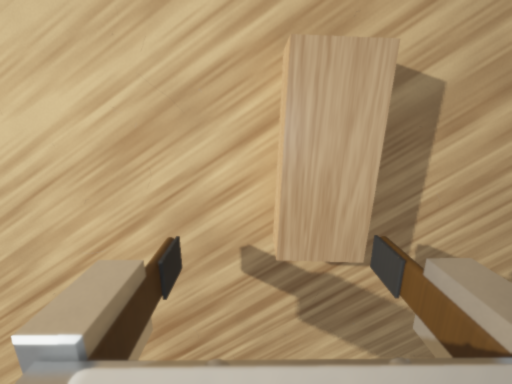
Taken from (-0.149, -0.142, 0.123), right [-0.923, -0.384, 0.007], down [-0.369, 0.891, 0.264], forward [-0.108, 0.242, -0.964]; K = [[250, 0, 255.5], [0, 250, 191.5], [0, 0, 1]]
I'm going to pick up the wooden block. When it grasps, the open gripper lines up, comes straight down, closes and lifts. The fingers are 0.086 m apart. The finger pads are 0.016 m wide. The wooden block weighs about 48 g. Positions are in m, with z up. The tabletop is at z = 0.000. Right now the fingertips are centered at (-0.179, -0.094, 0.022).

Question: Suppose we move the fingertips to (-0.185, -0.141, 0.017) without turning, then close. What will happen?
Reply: It's held firmly, and lifts cleanly.

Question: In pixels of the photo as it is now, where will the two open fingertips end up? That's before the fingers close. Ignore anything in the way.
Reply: (231, 159) and (433, 158)

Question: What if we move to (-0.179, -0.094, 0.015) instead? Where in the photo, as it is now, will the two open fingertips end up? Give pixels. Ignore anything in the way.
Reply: (185, 244) and (364, 244)
